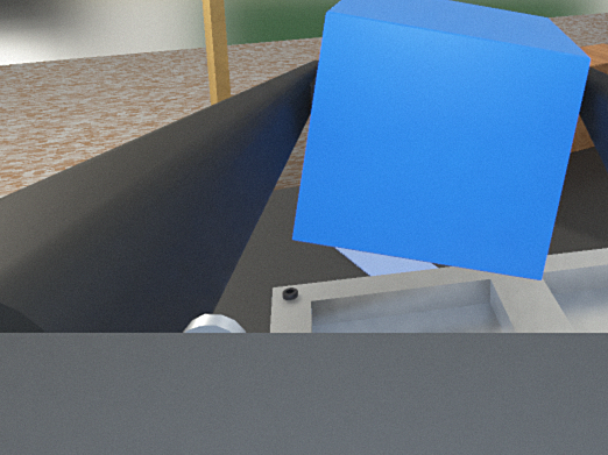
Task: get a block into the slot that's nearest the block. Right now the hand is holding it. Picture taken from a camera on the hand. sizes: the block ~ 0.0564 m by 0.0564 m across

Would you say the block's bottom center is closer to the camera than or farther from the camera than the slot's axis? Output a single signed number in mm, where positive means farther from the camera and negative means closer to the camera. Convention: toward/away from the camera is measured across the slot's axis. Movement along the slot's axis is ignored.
0.6
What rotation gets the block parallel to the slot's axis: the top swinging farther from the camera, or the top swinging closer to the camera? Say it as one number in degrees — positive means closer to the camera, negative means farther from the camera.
3
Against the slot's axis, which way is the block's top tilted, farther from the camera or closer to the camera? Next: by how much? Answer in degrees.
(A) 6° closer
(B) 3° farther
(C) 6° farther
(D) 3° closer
B
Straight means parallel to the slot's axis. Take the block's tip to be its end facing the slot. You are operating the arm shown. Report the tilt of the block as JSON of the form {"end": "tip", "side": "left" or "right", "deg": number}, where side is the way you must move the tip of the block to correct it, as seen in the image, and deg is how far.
{"end": "tip", "side": "right", "deg": 10}
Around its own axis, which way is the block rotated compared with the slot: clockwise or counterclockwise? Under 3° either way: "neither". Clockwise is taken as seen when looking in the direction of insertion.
clockwise
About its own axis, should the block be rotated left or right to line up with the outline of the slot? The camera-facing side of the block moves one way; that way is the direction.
right
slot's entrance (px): (418, 350)
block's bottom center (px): (421, 207)
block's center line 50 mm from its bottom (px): (455, 23)
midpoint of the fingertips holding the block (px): (444, 70)
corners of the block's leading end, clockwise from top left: (332, 152), (514, 183), (541, 281), (292, 240)
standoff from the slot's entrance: 43.0 mm
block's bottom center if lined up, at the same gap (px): (417, 208)
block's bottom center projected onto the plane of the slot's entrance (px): (422, 348)
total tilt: 11°
